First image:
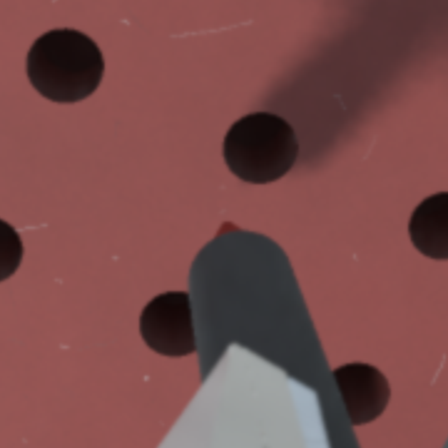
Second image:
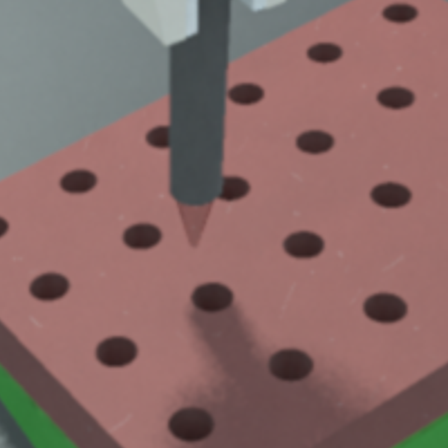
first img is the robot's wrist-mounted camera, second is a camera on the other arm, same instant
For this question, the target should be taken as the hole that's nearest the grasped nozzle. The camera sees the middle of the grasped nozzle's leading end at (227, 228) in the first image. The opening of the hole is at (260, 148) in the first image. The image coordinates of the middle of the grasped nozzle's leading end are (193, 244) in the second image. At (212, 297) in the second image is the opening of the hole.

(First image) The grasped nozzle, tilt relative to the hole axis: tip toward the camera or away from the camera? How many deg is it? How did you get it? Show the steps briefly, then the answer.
If it were straight, the grasped nozzle would be seen about 22° from end-on
It's seen about 20° from end-on
Its tail end leans 22 - 20 = 2° toward the camera, so its tip points away from the camera
Answer: 2° away
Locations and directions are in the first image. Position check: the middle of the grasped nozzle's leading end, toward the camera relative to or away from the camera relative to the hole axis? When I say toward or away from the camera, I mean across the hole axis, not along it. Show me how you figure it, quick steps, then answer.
The first image: tip at (227, 228), hole at (260, 148)
The second image: tip at (193, 244), hole at (212, 297)
Let g be the gap along the axis, d the offset away from the first image's camera, and s the offset to the right in the first image
s ≈ -5.6 mm
In the first image it looks 8.0 mm out along the axis: 0.32 g + 0.95 d + 0.06 s = 8.0
In the second image it looks 11.3 mm out along the axis: 0.71 g + 0.2 d - 0.67 s = 11.3
Solving: g = 9.0 mm, d = 5.7 mm
Answer: Away
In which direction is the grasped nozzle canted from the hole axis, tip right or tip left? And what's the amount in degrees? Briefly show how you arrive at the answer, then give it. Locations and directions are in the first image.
Tip at (227, 228)
30 mm back along its center line: (255, 336)
If it were straight, that would be at (244, 351)
The difference has a component of 13.7 px right
At about 10.97 px/mm, that's 13.7 / 10.97 = 1.2 mm
Its tail end leans asin(1.2 / 30) = 2° that way, so its tip points left
Answer: 2° left
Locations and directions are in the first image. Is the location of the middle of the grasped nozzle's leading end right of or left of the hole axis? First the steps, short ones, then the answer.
Tip at (227, 228), hole at (260, 148)
Gap along the axis ≈ 8.9 mm
Pushed straight in, it lands at (223, 200)
Its miss has a component of 45.7 px left
Scale that way ≈ 8.17 px/mm
Offset = 45.7 / 8.17 = 5.6 mm
Answer: Left
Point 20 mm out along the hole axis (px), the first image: (275, 207)
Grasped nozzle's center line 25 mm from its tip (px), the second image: (196, 155)
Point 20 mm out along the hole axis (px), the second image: (212, 227)
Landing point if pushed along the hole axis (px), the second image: (194, 274)
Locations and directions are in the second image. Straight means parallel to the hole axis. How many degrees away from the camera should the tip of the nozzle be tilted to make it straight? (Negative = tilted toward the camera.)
-3°
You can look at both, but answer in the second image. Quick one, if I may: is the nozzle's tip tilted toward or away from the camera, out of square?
Away
